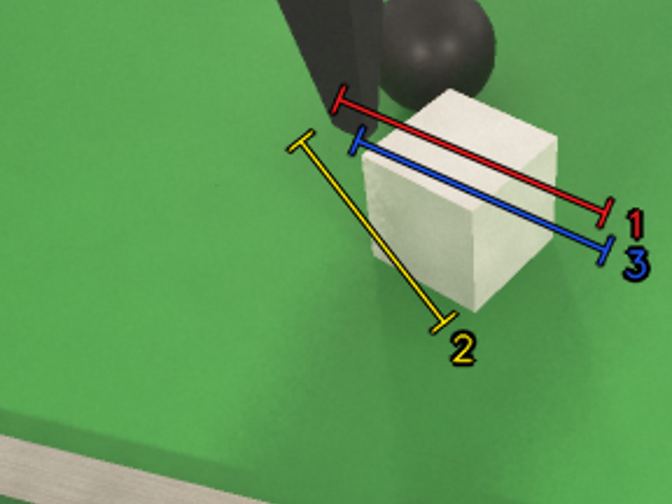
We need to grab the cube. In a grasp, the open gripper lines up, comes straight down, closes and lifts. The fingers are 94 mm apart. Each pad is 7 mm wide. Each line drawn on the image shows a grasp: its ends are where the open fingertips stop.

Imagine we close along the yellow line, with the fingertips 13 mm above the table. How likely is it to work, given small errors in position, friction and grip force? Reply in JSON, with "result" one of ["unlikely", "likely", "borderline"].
{"result": "unlikely"}
